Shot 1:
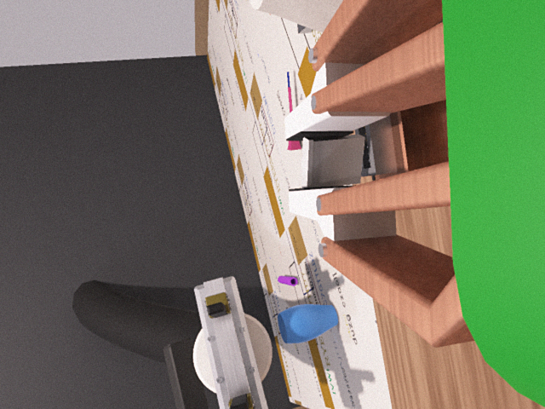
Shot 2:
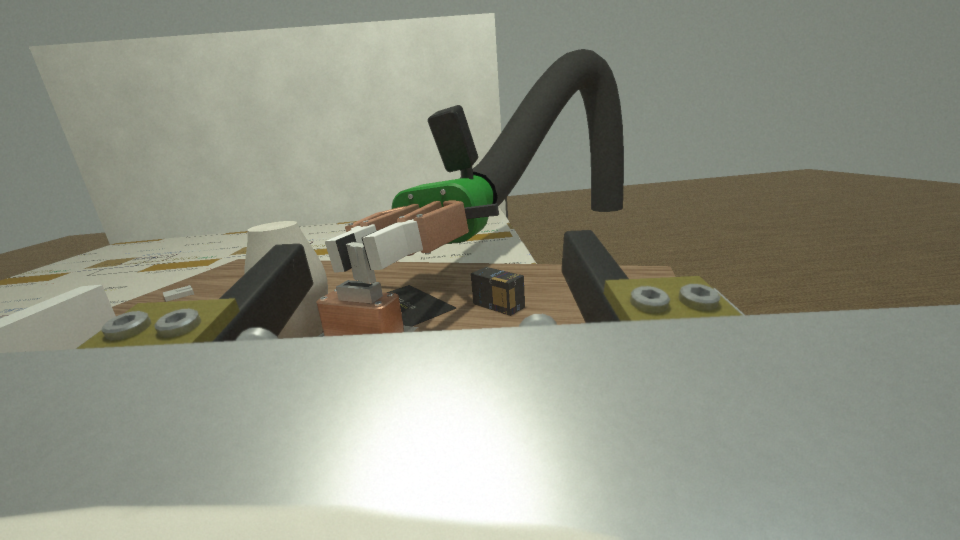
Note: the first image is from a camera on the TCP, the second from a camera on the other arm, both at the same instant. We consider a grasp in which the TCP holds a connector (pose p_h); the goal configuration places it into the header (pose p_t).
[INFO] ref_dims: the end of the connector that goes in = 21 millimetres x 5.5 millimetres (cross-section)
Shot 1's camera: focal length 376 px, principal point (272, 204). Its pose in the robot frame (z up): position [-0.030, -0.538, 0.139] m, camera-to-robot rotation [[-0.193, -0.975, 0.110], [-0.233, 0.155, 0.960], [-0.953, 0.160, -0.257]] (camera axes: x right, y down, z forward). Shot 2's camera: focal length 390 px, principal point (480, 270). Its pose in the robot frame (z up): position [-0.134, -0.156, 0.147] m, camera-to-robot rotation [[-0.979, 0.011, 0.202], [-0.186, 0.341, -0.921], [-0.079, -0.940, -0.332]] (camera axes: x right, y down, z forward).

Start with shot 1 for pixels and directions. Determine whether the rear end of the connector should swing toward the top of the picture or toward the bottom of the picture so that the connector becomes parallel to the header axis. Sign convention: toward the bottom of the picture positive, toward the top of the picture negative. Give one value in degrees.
2
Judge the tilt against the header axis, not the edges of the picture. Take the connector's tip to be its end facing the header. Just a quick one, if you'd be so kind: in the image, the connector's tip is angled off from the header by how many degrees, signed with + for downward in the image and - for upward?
+2°
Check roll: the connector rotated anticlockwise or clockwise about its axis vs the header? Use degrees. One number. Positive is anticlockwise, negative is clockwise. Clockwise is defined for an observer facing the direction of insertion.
-23
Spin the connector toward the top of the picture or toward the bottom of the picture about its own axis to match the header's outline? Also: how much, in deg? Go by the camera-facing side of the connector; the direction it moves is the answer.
23° up
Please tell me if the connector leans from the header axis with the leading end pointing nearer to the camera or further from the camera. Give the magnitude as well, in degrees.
1° further
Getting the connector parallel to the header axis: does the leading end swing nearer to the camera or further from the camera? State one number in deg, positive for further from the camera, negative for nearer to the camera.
-1
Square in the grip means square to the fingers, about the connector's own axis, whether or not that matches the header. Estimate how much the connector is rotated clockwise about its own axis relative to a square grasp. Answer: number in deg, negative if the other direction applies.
23
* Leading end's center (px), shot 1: (359, 159)
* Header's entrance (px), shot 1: (363, 144)
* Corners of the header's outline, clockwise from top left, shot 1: (357, 121), (364, 118), (370, 167), (363, 168)
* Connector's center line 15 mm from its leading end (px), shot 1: (328, 162)
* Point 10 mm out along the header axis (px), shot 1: (343, 146)
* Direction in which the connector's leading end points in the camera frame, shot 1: [0.95, -0.13, 0.28]
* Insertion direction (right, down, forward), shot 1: [0.95, -0.16, 0.26]
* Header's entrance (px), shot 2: (358, 284)
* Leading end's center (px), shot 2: (364, 280)
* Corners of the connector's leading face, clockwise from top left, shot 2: (353, 279), (360, 277), (376, 281), (369, 284)
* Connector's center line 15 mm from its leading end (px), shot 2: (360, 260)
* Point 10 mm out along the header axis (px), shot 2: (355, 271)
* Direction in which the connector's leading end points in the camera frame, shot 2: [0.10, 0.95, 0.30]
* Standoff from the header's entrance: 3.2 mm
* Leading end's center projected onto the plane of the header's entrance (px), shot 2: (365, 284)
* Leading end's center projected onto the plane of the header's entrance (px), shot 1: (366, 158)
